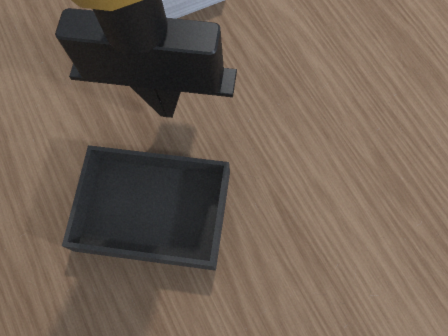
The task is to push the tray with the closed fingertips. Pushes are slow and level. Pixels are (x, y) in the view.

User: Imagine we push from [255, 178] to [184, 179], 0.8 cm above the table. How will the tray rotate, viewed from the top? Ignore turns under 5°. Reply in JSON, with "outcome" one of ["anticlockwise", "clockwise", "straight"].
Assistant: {"outcome": "anticlockwise"}
